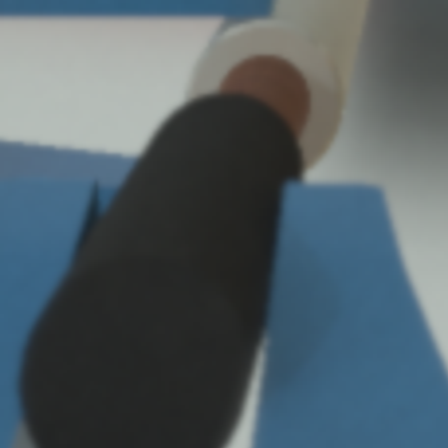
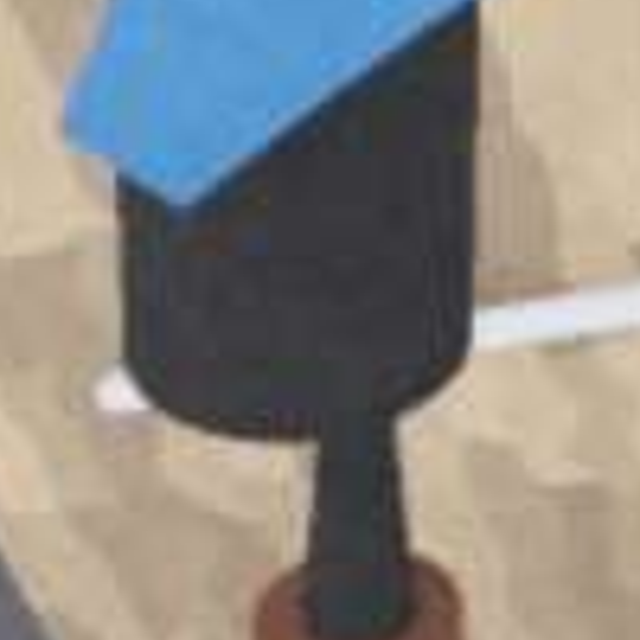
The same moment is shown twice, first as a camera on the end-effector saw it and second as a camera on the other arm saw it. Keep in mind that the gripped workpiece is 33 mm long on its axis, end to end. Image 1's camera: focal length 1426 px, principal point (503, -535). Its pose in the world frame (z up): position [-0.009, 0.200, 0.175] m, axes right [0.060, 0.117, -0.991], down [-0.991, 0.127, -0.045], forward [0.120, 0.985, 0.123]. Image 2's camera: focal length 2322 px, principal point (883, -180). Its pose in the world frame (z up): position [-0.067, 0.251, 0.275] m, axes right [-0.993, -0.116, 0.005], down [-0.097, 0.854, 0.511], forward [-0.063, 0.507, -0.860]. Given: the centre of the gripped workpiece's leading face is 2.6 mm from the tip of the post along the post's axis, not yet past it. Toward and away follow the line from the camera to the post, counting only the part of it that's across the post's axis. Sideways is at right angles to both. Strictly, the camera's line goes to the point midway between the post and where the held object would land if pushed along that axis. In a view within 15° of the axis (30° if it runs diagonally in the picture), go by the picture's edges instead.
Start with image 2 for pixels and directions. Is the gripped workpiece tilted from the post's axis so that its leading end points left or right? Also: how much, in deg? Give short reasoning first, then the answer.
Leading end at (301, 343)
10 mm back along its center line: (299, 114)
If it were straight, that would be at (296, 114)
The difference has a component of 2.6 px right
At about 28.03 px/mm, that's 2.6 / 28.03 = 0.1 mm
Its rear end leans asin(0.1 / 10) = 1° that way, so its leading end points left
Final answer: 1° left
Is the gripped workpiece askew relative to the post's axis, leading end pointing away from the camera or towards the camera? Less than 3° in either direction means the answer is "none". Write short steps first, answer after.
Leading end at (301, 343)
10 mm back along its center line: (299, 114)
If it were straight, that would be at (296, 114)
The difference has a component of 0.6 px towards the camera
At about 13.21 px/mm, that's 0.6 / 13.21 = 0.0 mm
Its rear end leans asin(0.0 / 10) = 0° that way
Final answer: none
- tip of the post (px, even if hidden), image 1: (225, 193)
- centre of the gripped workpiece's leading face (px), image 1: (223, 176)
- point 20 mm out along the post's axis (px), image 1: (182, 296)
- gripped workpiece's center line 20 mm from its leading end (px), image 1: (176, 281)
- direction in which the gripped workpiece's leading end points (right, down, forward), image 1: [-0.04, 0.15, 0.99]
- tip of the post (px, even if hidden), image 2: (356, 403)
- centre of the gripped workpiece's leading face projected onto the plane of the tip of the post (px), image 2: (302, 401)
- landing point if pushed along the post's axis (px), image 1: (227, 165)
